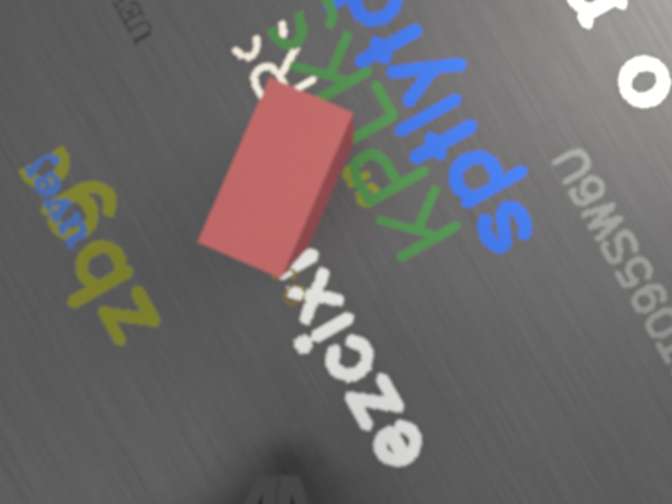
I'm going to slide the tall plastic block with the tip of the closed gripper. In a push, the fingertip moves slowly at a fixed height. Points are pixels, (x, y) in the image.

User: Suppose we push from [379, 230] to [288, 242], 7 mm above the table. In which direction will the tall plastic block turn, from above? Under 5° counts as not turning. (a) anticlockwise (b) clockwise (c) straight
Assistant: b
